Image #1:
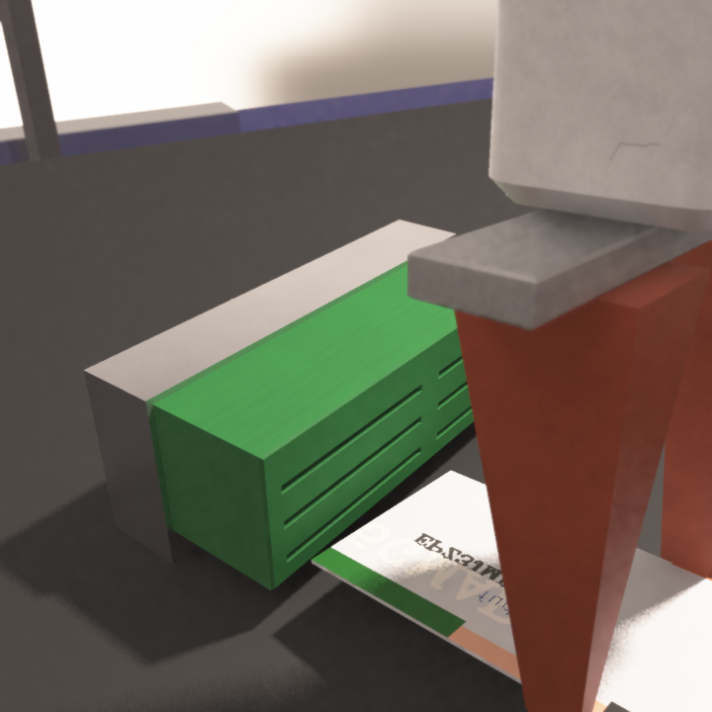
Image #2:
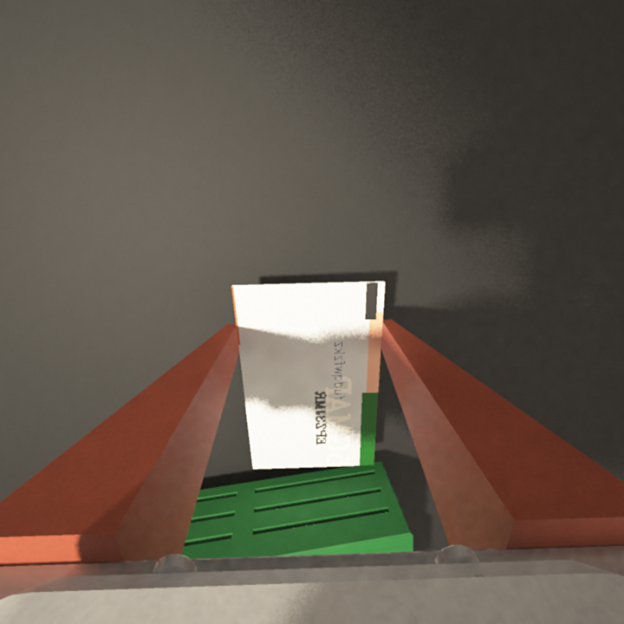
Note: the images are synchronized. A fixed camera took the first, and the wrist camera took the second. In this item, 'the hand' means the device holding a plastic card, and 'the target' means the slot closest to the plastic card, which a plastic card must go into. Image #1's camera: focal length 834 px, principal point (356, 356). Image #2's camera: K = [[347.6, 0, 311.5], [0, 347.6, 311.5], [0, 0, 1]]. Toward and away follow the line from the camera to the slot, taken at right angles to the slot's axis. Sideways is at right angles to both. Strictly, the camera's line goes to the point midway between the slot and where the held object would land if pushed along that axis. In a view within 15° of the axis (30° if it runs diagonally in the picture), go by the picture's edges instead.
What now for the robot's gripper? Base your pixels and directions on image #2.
Swing the plastic card's rear end 3.6° to the left and 4.0° away from the viewer, pivoting on its tip. Roll it 5.5° anticlockwise, as seen from its rear end. Then guide it straight in.
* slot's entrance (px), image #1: (359, 499)
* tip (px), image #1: (386, 512)
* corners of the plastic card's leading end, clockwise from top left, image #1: (314, 556), (447, 472), (447, 474), (314, 559)
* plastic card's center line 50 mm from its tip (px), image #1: (563, 597)
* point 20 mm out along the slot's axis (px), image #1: (423, 530)
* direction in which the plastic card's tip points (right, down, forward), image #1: [-0.74, -0.25, 0.63]
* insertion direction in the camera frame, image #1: [-0.78, -0.29, 0.55]
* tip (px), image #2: (313, 466)
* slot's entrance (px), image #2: (315, 481)
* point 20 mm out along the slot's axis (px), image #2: (311, 445)
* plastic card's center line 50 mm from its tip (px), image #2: (310, 370)
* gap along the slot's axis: 8.4 mm
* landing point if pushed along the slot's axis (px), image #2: (315, 481)
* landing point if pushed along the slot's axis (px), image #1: (360, 499)
